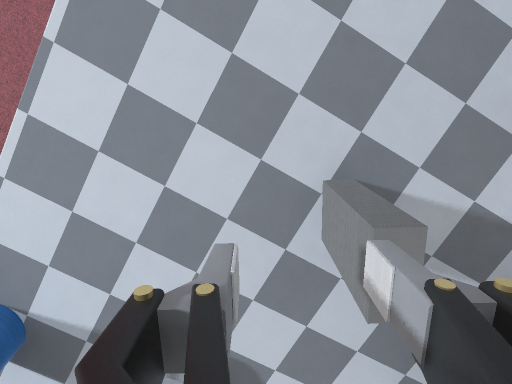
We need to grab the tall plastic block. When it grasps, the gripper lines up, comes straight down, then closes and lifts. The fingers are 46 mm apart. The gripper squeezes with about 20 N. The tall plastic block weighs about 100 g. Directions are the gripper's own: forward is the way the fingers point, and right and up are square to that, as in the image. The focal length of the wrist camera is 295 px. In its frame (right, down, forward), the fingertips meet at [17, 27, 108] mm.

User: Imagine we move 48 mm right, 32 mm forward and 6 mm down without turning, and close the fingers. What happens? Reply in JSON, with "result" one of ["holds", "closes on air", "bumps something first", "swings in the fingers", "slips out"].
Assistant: {"result": "holds"}
